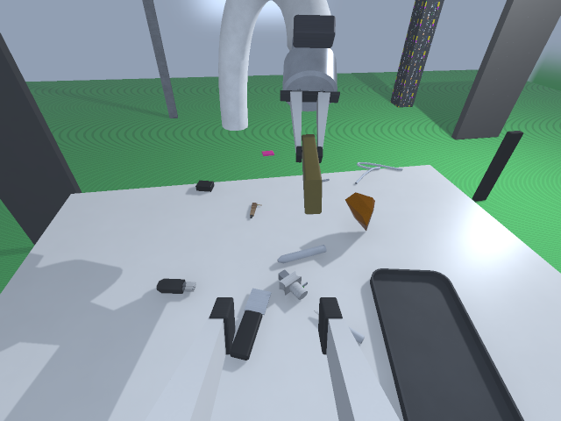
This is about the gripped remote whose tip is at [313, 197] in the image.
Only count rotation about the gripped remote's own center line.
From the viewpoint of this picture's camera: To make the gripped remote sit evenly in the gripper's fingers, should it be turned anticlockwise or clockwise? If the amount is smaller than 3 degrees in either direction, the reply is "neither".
clockwise

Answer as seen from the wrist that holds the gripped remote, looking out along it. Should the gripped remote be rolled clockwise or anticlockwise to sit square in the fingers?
anticlockwise
